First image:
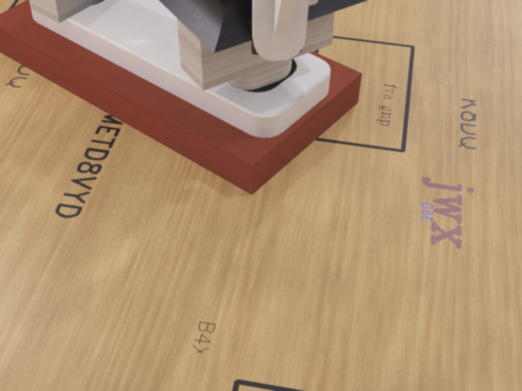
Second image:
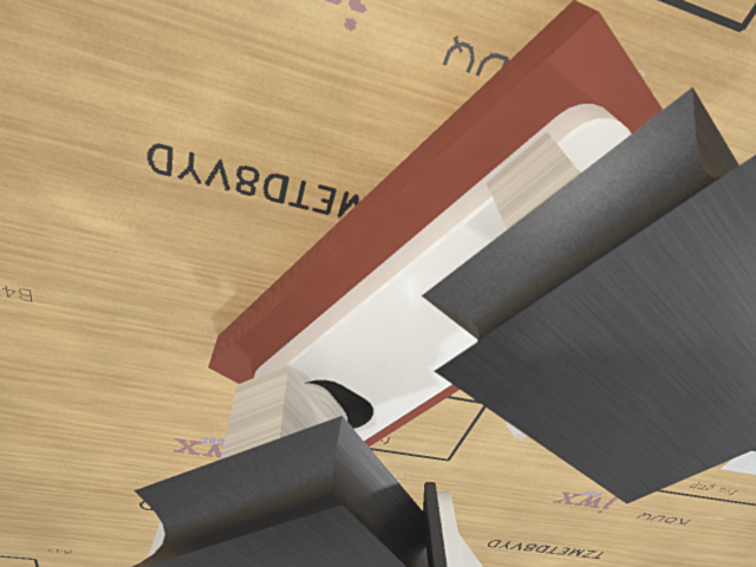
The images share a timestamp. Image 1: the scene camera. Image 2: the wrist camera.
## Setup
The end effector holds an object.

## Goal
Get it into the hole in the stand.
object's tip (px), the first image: (258,73)
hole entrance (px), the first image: (264,71)
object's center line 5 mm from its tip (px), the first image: (258,59)
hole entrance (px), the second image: (333,406)
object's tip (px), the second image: (314,409)
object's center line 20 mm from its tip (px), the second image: (310,480)
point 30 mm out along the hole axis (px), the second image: (328,517)
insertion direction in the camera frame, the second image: [-0.04, -0.62, 0.79]
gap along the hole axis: 0.27 cm
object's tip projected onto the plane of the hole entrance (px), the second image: (314,400)
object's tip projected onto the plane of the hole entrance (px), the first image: (257,80)
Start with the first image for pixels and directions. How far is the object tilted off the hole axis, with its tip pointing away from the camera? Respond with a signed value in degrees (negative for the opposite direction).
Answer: -1.1
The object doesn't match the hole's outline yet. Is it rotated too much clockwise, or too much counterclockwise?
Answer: It's rotated too much clockwise.
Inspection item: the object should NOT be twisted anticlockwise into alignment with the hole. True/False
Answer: False
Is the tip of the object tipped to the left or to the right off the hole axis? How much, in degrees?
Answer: 1.5 degrees right
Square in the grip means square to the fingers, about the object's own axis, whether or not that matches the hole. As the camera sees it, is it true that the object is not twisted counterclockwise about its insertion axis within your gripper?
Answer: No
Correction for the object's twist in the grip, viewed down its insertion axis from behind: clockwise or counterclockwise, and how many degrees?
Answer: Clockwise 24.1°
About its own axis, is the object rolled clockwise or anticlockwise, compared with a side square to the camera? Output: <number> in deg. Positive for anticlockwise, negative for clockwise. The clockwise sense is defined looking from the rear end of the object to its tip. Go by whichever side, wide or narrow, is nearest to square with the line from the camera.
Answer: 31.7
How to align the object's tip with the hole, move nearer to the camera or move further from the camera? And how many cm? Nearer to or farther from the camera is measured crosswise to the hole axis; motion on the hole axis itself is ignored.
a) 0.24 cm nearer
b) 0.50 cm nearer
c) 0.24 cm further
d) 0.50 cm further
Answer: d
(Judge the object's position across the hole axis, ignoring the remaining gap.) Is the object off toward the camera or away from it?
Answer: toward
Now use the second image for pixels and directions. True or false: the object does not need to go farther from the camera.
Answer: False
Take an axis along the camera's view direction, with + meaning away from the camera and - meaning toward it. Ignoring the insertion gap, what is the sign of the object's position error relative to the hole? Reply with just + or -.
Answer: -
